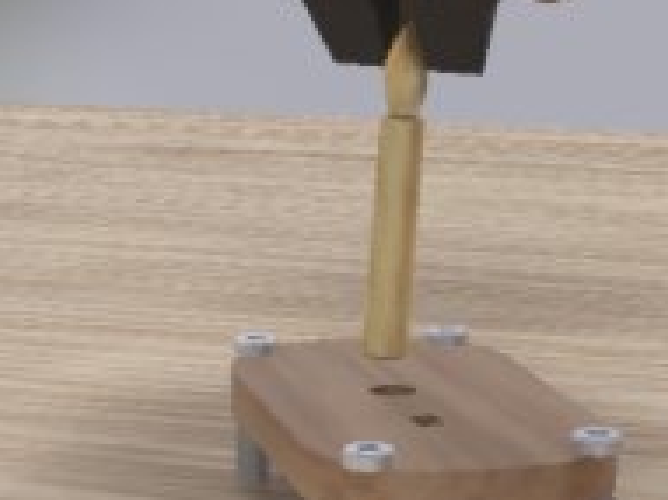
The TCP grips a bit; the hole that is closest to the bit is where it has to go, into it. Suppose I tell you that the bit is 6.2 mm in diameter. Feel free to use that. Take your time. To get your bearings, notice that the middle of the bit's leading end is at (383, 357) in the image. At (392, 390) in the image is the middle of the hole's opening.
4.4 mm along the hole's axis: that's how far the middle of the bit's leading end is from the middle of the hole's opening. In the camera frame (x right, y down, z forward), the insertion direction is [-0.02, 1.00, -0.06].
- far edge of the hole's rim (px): (392, 384)
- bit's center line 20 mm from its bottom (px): (395, 205)
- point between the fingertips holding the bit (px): (419, 16)
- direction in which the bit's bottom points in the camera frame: [-0.08, 0.99, -0.11]
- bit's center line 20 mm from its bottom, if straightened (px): (386, 206)
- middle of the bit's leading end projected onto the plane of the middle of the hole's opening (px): (383, 390)
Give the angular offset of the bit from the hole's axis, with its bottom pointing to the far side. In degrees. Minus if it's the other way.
-2.8
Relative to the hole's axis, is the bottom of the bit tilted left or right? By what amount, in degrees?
3.6° left
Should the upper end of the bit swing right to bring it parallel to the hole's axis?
no
